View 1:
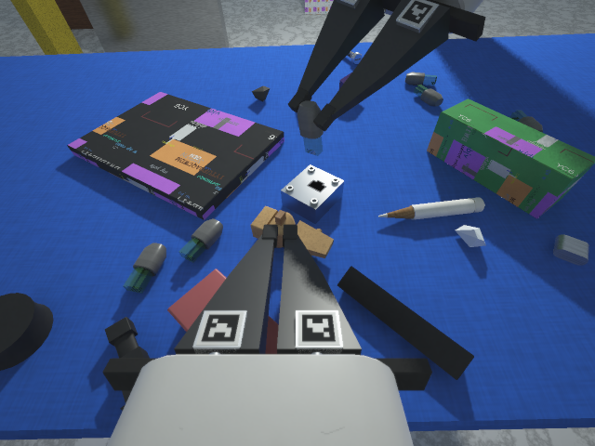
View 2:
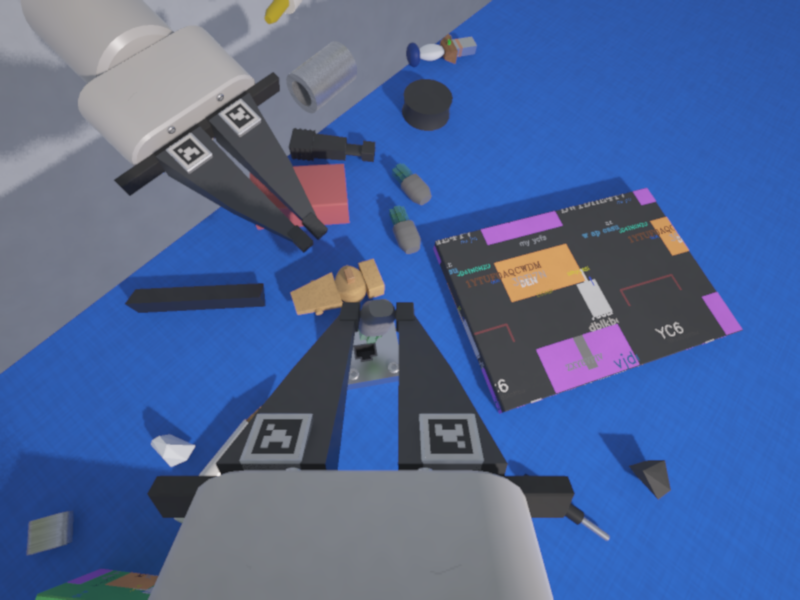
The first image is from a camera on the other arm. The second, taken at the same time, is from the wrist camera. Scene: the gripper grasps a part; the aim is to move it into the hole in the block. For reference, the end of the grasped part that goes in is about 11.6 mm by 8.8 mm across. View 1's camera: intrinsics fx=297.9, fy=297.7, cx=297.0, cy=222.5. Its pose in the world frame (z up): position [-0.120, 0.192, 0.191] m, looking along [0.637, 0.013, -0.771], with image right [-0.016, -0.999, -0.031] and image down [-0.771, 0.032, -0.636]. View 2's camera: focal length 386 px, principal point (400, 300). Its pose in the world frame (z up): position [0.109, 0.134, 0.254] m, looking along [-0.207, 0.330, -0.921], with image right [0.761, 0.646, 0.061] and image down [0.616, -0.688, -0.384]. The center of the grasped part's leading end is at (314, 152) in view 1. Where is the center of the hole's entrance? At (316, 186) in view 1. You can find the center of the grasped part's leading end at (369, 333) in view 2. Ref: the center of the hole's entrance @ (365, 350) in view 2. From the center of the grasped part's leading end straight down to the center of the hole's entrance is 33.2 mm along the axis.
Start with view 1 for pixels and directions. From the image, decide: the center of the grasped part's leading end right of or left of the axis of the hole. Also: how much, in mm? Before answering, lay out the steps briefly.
Tip at (314, 152), hole at (316, 186)
Gap along the axis ≈ 33.2 mm
Pushed straight in, it lands at (313, 184)
Its miss has a component of 3.1 px left
Scale that way ≈ 1.2 px/mm
Offset = 3.1 / 1.2 = 2.6 mm
Answer: 2.6 mm left
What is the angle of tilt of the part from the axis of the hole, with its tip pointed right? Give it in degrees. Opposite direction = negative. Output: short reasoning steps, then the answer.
Tip at (314, 152)
30 mm back along its center line: (309, 113)
If it were straight, that would be at (314, 115)
The difference has a component of 5.5 px left
At about 1.48 px/mm, that's 5.5 / 1.48 = 3.7 mm
Its top leans asin(3.7 / 30) = 7° that way, so its tip points right
Answer: 7
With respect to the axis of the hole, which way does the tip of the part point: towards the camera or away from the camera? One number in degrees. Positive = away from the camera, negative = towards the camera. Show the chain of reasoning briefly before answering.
If it were straight, the part would be seen about 53° from end-on
It's seen about 59° from end-on
Its top leans 59 - 53 = 6° away from the camera, so its tip points towards the camera
Answer: -6
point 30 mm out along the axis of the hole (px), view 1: (317, 157)
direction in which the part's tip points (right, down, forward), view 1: [0.15, 0.70, 0.70]
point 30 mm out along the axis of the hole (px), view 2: (364, 336)
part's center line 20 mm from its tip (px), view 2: (375, 320)
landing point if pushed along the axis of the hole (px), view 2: (370, 349)
